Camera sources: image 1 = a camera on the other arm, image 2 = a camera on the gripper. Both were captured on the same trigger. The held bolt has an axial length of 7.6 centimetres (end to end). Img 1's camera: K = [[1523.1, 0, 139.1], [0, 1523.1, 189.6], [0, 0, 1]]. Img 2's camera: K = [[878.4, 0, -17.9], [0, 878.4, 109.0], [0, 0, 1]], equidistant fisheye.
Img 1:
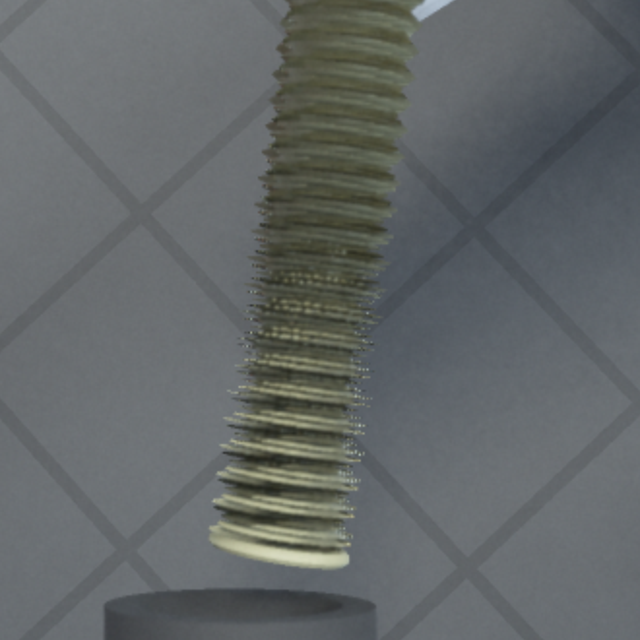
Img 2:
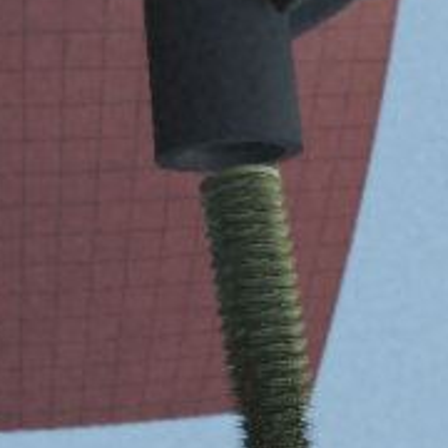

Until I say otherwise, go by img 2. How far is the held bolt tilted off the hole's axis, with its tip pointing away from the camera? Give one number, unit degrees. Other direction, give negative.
8
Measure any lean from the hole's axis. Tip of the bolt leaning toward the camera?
No
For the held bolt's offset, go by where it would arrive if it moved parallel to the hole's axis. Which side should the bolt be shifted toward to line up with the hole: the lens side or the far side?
the far side
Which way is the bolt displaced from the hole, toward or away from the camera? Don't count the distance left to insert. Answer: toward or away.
toward
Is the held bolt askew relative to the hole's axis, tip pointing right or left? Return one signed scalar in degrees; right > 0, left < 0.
-5
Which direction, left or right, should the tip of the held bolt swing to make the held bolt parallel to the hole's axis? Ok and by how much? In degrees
Right, 5°
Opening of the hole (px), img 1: (239, 604)
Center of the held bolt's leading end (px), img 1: (277, 555)
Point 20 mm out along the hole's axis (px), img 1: (236, 357)
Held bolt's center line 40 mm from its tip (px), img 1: (343, 76)
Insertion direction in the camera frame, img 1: [0.00, 0.99, -0.14]
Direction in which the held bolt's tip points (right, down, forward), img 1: [-0.15, 0.98, -0.10]
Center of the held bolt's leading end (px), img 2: (239, 178)
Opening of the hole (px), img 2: (229, 156)
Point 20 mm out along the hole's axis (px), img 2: (239, 293)
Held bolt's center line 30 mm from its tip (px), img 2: (269, 389)
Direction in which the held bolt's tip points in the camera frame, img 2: [-0.05, -0.90, 0.42]
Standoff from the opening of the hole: 3.9 mm
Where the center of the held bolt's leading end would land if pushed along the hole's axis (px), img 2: (236, 151)
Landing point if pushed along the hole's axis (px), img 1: (278, 604)
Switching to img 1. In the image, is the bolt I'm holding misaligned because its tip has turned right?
No
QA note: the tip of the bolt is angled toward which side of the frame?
Left
